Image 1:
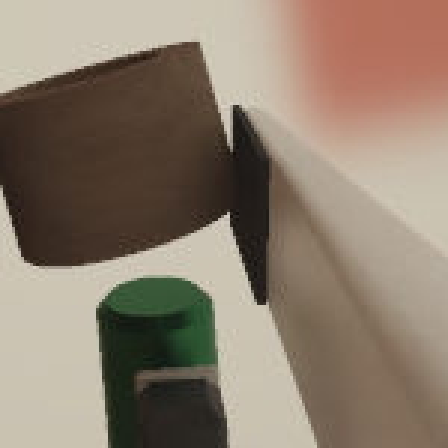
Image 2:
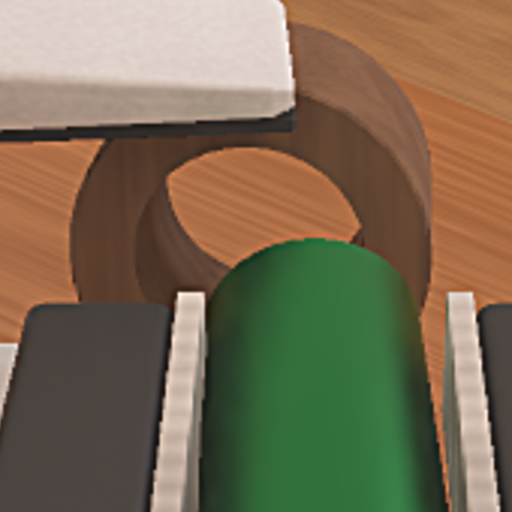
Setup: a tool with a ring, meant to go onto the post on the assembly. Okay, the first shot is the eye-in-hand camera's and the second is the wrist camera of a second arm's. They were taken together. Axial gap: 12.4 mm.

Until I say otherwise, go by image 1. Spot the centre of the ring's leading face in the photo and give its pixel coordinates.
(132, 223)

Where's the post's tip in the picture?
(153, 294)

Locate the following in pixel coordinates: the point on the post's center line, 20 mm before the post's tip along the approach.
(141, 157)

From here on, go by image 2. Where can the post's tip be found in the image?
(311, 318)

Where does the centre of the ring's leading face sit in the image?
(249, 258)

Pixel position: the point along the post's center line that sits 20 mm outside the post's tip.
(303, 190)

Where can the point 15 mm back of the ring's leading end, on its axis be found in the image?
(264, 200)

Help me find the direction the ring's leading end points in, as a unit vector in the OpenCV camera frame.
[-0.05, 0.37, -0.93]

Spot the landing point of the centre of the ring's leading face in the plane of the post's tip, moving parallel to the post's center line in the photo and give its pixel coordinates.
(250, 342)

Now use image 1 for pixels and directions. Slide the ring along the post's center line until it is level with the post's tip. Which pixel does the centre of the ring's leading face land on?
(139, 310)

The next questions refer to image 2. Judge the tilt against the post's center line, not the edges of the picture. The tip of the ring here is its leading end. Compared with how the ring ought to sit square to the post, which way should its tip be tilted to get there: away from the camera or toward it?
Away from the camera

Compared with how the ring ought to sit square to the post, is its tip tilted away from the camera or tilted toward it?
Toward it

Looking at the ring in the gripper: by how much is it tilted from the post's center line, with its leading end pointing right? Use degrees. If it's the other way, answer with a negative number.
-5

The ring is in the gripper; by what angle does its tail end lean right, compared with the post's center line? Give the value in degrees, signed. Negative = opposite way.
5

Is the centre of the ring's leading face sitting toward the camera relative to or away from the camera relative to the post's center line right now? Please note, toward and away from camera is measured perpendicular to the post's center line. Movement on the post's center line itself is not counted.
away

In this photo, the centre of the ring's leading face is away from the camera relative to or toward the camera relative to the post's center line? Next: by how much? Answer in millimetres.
2 mm away
